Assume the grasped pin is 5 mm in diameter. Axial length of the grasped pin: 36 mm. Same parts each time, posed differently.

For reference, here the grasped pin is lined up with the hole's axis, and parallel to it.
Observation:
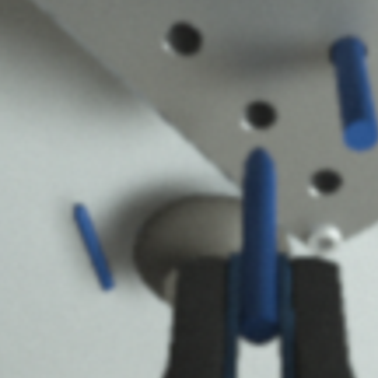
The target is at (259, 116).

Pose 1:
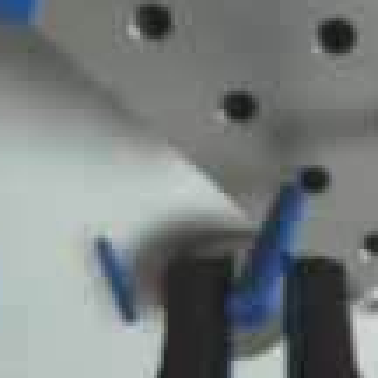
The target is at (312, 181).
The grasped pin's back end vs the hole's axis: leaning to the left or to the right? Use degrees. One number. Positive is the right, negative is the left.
-9.7

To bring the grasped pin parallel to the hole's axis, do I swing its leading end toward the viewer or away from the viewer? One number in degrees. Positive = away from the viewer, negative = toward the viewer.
-15.7

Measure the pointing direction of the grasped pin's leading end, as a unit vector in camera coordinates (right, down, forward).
[0.17, -0.43, 0.89]

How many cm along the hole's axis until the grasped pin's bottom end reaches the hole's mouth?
0.20 cm

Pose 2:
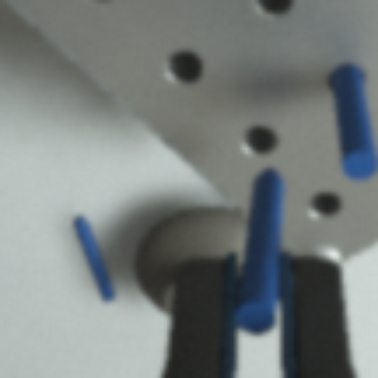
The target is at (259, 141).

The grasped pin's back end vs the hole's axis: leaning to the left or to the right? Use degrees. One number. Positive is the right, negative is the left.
-3.1

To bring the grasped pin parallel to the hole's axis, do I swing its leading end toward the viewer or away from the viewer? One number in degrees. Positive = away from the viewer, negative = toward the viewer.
-9.2

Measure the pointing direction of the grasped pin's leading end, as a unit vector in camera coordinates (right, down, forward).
[0.03, -0.52, 0.85]

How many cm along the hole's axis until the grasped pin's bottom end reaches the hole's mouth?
0.99 cm

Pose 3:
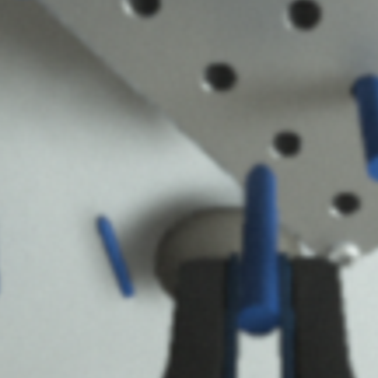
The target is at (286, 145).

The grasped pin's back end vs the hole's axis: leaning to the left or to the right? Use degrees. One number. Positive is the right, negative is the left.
-0.3

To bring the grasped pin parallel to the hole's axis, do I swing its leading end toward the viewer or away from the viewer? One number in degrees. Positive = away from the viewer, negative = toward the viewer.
-7.3

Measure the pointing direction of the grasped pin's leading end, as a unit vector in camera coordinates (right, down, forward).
[-0.01, -0.55, 0.84]

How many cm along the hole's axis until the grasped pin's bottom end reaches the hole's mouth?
1.85 cm

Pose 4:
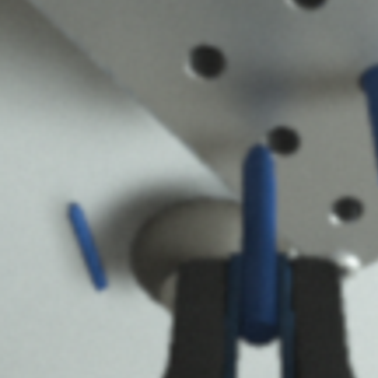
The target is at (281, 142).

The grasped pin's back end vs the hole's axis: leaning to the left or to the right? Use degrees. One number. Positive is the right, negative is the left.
0.0

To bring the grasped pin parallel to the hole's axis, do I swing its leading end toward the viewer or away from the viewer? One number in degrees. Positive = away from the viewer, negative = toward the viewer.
0.0

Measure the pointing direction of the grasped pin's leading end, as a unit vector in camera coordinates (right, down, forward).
[-0.02, -0.67, 0.74]

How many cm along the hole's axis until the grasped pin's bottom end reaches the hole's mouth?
0.24 cm
